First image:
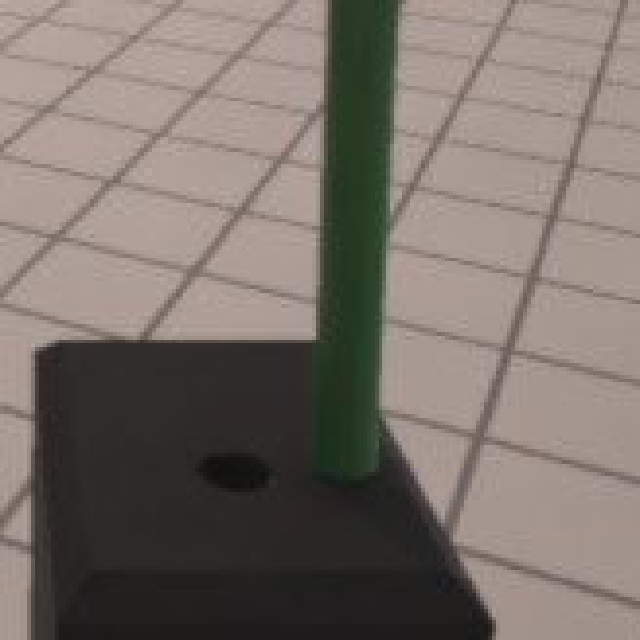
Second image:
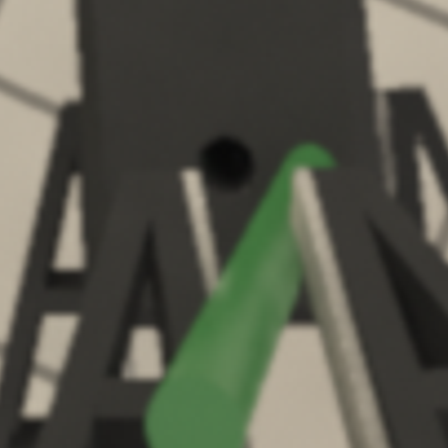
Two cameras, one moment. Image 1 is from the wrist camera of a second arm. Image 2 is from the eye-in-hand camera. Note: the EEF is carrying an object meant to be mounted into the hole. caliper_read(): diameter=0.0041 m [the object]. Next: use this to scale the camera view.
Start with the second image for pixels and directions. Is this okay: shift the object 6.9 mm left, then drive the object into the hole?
No. Swing the object's rear end 3 degrees right, pivoting on its tip. Then make that move, and guide it straight in.
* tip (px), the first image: (343, 461)
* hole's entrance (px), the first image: (235, 470)
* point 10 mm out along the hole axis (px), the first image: (244, 329)
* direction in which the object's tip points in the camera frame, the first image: [0.05, 0.94, 0.33]
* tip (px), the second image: (310, 171)
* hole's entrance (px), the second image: (226, 165)
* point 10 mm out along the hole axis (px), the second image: (216, 185)
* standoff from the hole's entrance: 0.9 mm
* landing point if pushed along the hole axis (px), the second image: (310, 169)
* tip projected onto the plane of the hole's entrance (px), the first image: (342, 473)
